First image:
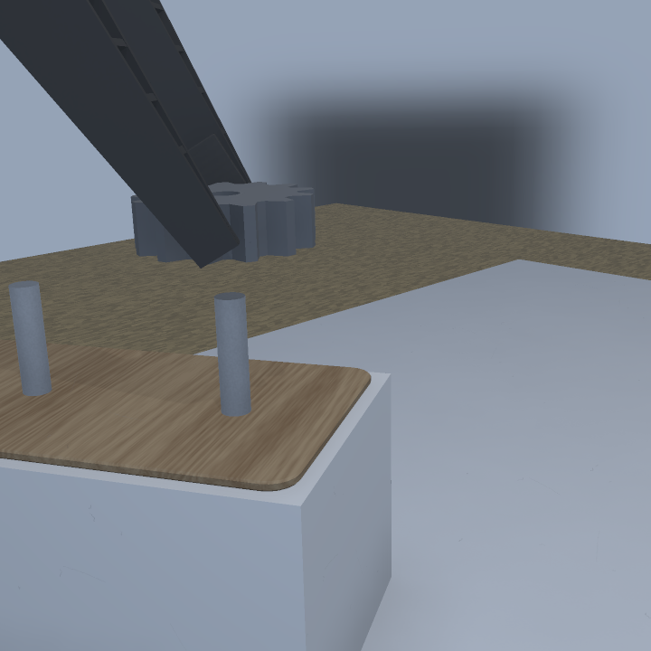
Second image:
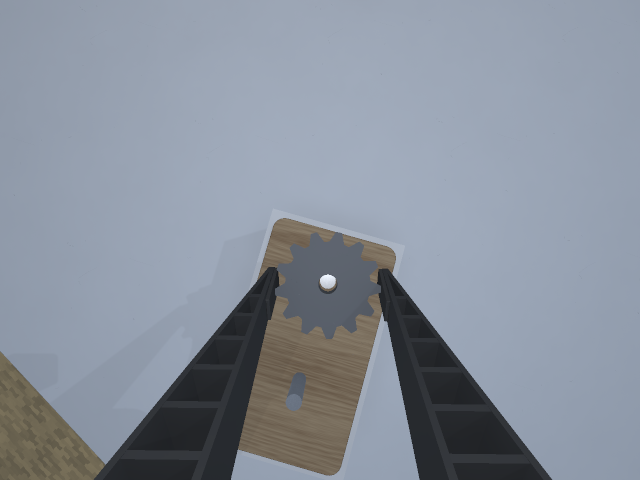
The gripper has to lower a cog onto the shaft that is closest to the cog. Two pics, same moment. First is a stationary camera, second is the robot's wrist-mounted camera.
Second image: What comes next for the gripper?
It's lined up and straight, so guide it straight on.
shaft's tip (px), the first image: (229, 296)
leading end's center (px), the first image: (226, 244)
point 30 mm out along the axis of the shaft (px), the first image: (224, 203)
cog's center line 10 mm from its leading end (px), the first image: (224, 213)
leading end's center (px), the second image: (327, 282)
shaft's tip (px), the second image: (327, 280)
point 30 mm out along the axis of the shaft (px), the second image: (327, 283)
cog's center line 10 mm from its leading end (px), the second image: (327, 283)
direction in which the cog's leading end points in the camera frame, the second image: [0.00, 0.08, 1.00]
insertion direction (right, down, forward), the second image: [-0.01, 0.08, 1.00]
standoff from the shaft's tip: 16.9 mm
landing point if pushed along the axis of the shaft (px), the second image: (327, 280)
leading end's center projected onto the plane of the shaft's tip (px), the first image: (229, 296)
